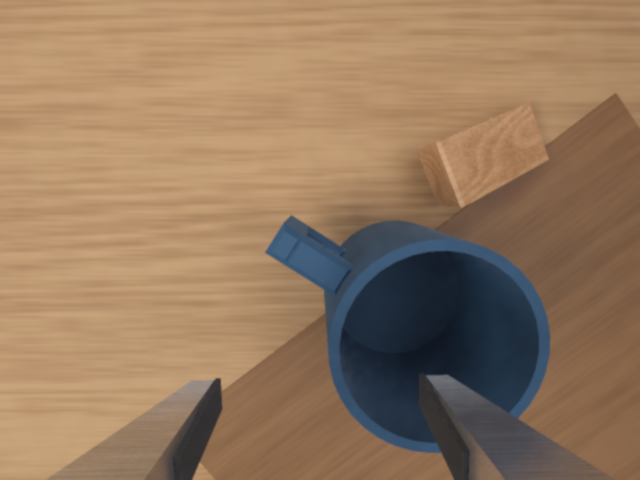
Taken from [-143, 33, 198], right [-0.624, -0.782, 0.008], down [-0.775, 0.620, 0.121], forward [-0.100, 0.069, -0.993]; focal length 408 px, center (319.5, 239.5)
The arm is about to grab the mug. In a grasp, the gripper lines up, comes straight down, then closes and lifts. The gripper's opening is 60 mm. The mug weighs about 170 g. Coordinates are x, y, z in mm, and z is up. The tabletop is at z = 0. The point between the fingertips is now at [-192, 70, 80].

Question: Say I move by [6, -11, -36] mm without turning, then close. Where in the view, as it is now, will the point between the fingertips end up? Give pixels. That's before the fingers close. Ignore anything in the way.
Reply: [331, 318]

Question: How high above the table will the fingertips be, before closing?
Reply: 45 mm

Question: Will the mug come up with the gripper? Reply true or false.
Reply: true

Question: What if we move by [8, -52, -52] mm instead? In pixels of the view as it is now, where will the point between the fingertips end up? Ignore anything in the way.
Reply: [403, 244]

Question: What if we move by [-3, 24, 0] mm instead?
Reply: [264, 444]

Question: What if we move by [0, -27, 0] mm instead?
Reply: [389, 338]
